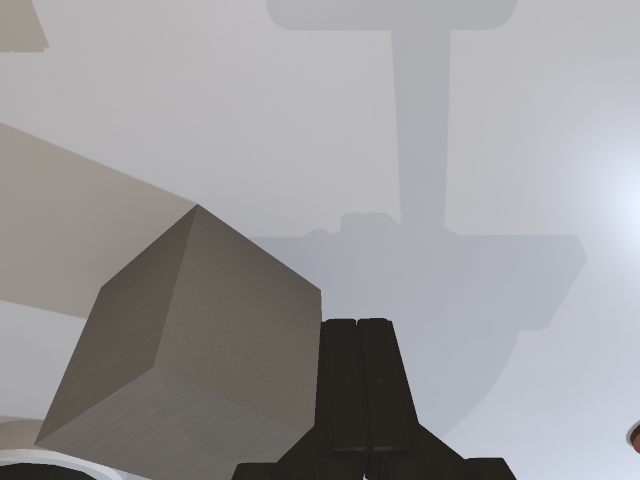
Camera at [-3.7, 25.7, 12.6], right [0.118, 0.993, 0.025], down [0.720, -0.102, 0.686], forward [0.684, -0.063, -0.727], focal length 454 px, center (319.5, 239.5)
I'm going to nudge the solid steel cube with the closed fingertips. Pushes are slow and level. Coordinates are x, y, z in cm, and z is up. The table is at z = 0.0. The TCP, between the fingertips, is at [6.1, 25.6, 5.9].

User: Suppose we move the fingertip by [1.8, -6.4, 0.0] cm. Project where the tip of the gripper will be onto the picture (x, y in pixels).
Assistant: [139, 391]

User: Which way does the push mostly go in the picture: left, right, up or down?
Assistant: left

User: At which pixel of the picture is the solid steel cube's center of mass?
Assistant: [199, 355]

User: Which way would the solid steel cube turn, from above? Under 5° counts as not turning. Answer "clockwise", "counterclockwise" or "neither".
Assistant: counterclockwise

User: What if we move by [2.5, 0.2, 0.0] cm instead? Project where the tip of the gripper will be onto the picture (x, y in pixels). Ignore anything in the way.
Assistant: [366, 384]

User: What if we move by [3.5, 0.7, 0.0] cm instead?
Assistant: [385, 400]

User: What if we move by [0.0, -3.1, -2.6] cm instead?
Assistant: [245, 273]

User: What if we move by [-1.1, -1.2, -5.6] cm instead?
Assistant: [302, 178]

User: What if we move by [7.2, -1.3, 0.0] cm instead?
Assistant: [332, 453]

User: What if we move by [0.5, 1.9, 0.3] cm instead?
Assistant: [429, 350]

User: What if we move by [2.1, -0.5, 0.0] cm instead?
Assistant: [340, 381]
